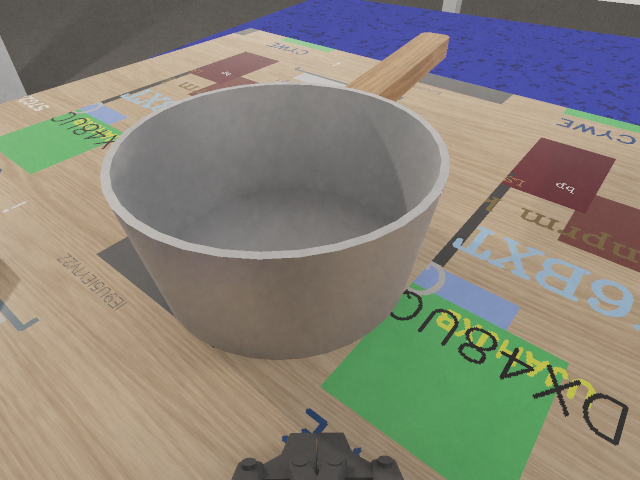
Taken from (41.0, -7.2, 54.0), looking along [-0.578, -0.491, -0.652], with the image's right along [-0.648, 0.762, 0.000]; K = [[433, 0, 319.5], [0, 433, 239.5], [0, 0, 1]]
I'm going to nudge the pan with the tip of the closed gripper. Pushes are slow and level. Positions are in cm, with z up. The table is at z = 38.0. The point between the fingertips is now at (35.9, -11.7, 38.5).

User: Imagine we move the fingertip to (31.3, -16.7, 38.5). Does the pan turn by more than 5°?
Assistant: No.

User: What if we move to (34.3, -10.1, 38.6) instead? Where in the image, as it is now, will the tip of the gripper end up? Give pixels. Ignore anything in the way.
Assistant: (381, 439)
